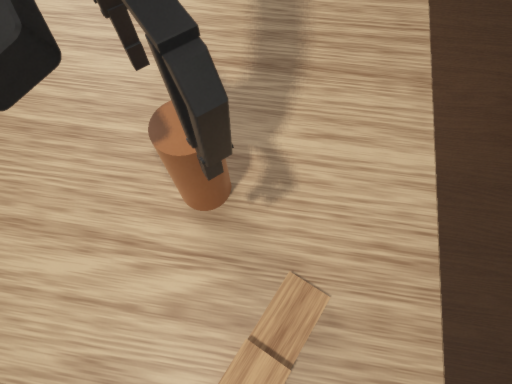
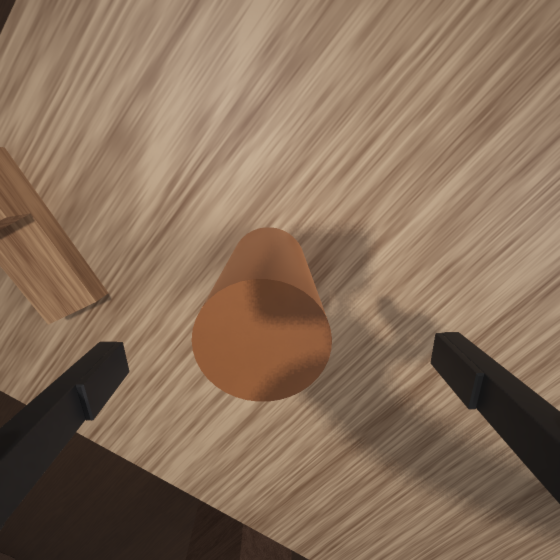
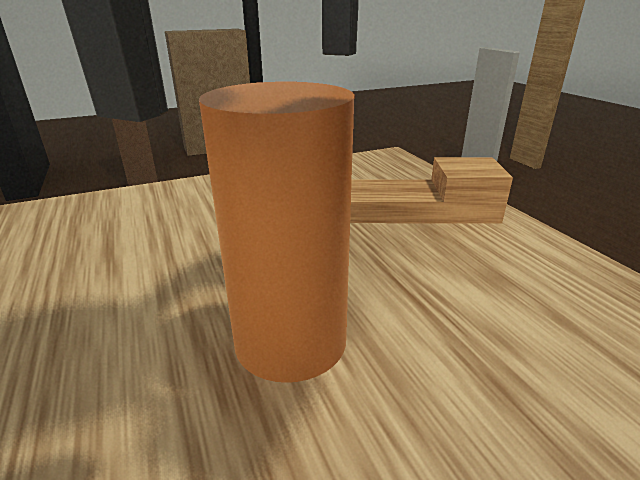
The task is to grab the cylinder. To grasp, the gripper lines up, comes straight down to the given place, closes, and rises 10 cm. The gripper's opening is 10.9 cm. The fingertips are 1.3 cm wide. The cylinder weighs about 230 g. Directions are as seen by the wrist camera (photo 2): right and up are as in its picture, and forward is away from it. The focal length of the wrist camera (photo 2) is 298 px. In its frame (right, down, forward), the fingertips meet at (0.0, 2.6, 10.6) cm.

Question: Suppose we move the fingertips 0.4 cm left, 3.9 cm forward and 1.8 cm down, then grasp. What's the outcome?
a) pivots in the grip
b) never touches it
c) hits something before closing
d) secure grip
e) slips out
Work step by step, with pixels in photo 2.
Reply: Open fingertips: (160, 373) and (383, 366)
Their height above the table: 9.1 cm
Way in: clear.
The fingers overlap it by 2.3 cm from their tips.
They meet a corner or a slope.
That's too steep for friction to hold.
Answer: e
